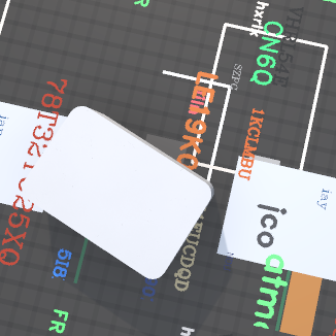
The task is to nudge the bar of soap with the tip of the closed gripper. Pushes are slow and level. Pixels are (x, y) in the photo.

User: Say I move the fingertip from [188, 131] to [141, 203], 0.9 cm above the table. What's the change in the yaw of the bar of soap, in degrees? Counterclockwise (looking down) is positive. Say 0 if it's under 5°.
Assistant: -27
